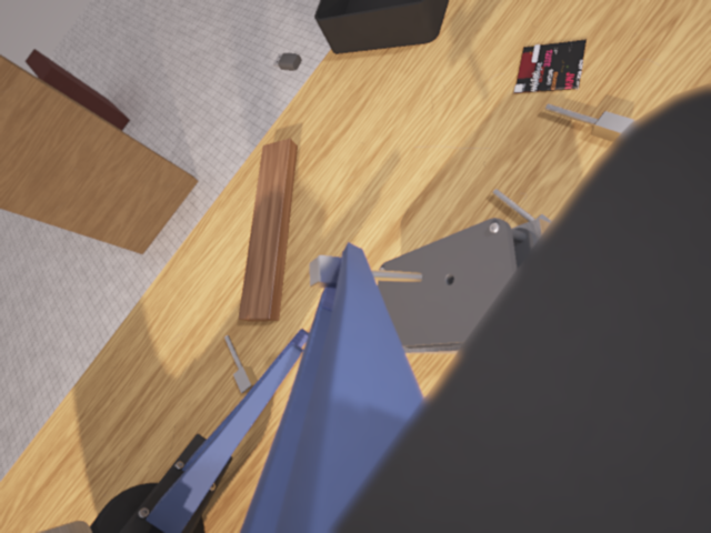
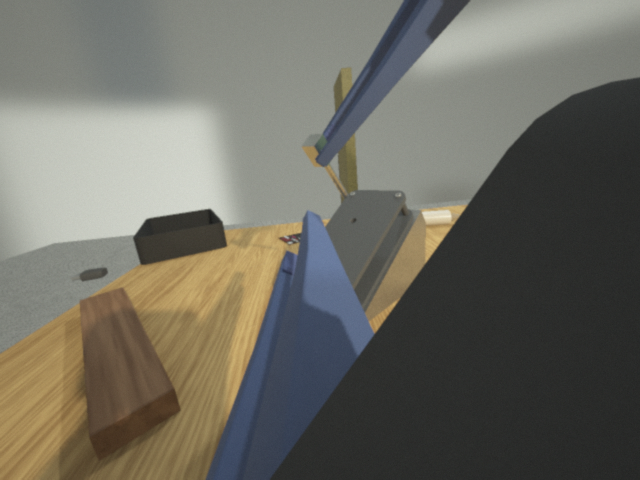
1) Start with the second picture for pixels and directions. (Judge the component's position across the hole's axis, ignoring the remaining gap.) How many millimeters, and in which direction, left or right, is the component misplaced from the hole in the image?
4.4 mm, right
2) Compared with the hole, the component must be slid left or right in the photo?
Left
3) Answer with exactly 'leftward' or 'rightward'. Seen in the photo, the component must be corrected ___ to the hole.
leftward
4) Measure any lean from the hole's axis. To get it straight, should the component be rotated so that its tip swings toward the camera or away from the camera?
Toward the camera
